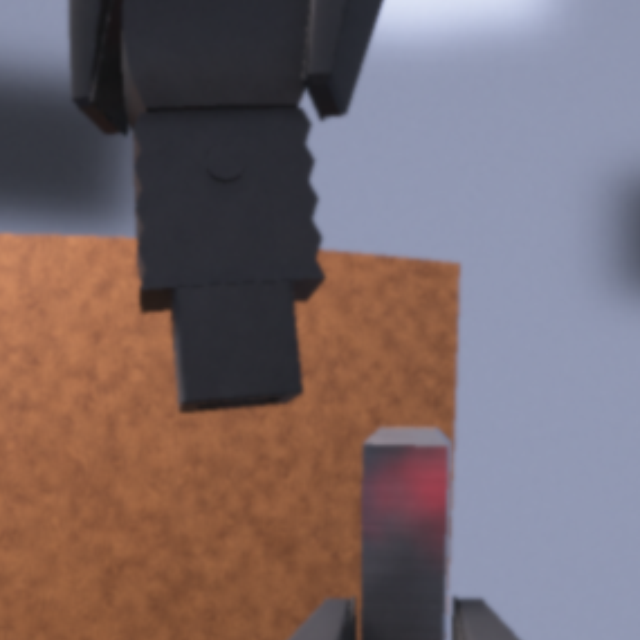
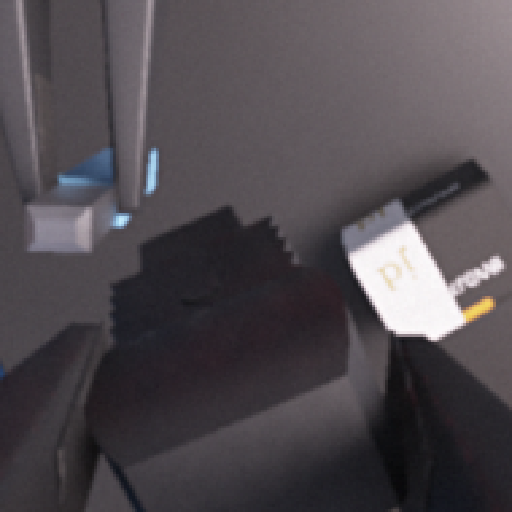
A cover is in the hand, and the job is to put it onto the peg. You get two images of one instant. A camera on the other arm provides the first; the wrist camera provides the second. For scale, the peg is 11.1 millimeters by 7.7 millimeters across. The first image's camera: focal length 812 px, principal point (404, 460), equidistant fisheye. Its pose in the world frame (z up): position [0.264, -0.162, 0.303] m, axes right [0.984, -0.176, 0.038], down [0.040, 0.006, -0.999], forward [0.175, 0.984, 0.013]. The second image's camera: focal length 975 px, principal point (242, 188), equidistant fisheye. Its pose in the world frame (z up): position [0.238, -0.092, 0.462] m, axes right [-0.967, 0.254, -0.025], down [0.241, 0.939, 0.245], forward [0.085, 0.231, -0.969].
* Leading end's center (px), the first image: (238, 403)
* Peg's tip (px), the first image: (408, 428)
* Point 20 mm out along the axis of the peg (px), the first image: (411, 277)
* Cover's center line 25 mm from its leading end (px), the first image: (224, 235)
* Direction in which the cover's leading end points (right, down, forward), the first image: [0.11, 0.99, -0.01]
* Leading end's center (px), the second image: (200, 259)
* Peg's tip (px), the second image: (55, 230)
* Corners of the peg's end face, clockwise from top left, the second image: (34, 218), (76, 220), (76, 243), (34, 241)
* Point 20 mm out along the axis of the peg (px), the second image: (28, 254)
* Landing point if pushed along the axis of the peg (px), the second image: (201, 256)
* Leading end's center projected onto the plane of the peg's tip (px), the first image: (238, 422)
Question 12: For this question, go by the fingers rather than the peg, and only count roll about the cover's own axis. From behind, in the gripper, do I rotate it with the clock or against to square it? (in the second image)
with
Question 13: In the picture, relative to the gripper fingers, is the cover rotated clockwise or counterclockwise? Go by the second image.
It's rotated counterclockwise.
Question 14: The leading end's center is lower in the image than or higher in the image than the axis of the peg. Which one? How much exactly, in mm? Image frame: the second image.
Lower, 4.1 mm
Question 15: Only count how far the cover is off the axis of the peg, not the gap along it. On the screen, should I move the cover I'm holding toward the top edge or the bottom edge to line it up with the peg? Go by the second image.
top
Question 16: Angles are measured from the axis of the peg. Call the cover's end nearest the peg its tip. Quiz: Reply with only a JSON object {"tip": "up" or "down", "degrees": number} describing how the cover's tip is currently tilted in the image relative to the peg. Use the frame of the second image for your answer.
{"tip": "up", "degrees": 6}
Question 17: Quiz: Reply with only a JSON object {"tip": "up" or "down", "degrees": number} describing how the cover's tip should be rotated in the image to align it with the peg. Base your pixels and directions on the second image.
{"tip": "down", "degrees": 6}
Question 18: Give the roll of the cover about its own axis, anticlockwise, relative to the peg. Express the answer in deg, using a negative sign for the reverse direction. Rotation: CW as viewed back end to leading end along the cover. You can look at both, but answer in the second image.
24
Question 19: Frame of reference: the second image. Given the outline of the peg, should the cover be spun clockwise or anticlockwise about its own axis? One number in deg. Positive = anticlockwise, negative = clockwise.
-24
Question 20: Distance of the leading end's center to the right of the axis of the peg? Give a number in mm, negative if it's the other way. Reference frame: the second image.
24.5
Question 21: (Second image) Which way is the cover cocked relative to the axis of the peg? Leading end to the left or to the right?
Left
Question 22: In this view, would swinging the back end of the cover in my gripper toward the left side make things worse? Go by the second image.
No
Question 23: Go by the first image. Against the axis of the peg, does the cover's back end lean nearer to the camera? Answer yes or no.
No
